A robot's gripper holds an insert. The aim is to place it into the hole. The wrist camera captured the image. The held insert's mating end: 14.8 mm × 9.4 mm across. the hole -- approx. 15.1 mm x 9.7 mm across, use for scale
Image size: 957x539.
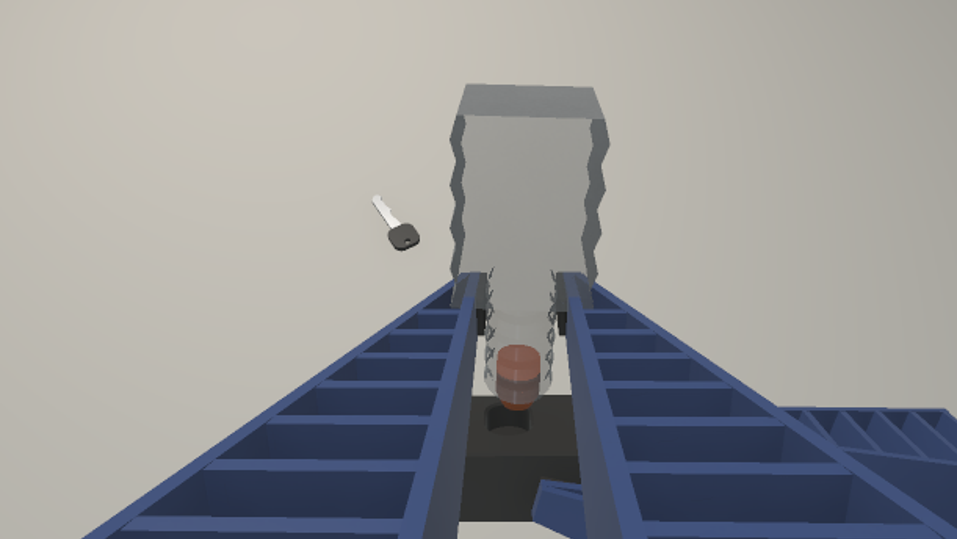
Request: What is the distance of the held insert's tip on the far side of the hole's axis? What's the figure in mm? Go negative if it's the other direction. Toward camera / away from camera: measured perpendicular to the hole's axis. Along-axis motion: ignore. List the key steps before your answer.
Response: Tip at (517, 397), hole at (508, 417)
Gap along the axis ≈ 4.5 mm
Pushed straight in, it lands at (517, 415)
Its miss has a component of 2.0 px away from the camera
Scale that way ≈ 2.09 px/mm
Offset = 2.0 / 2.09 = 1.0 mm
So: 1.0
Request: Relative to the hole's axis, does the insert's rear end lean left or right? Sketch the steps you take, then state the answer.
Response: Tip at (517, 397)
50 mm back along its center line: (526, 179)
If it were straight, that would be at (515, 169)
The difference has a component of 10.2 px right
At about 5.13 px/mm, that's 10.2 / 5.13 = 2.0 mm
Its rear end leans asin(2.0 / 50) = 2° that way, so its tip points left
So: right
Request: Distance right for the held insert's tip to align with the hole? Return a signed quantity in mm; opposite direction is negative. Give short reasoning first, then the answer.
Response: Tip at (517, 397), hole at (508, 417)
Gap along the axis ≈ 4.5 mm
Pushed straight in, it lands at (517, 415)
Its miss has a component of 8.7 px right
Scale that way ≈ 4.52 px/mm
Offset = 8.7 / 4.52 = 1.9 mm
So: -1.9
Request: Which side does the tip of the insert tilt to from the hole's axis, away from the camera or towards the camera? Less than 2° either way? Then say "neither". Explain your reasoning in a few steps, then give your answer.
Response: If it were straight, the insert would be seen about 64° from end-on
It's seen about 56° from end-on
Its rear end leans 64 - 56 = 8° towards the camera, so its tip points away from the camera
So: away
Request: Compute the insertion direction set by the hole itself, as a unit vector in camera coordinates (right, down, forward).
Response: [0.02, 0.95, 0.31]
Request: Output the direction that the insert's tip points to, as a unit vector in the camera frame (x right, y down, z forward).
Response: [-0.02, 0.89, 0.45]
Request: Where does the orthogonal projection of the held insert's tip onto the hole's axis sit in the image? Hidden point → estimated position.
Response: (508, 399)
